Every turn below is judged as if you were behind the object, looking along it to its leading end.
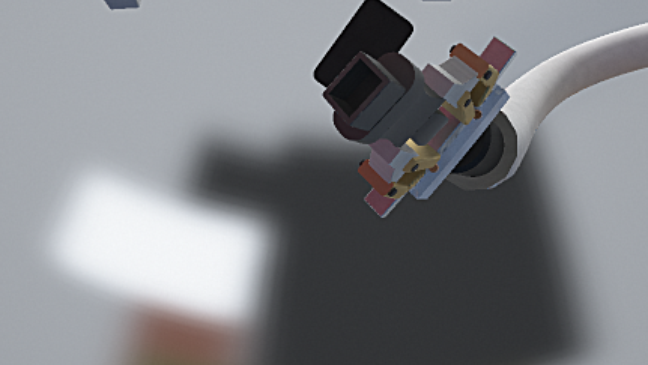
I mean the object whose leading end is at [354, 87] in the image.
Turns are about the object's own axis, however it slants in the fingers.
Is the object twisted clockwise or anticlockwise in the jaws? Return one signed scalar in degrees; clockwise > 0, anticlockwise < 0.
-5
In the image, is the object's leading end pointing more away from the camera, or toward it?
toward
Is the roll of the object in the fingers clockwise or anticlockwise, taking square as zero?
anticlockwise
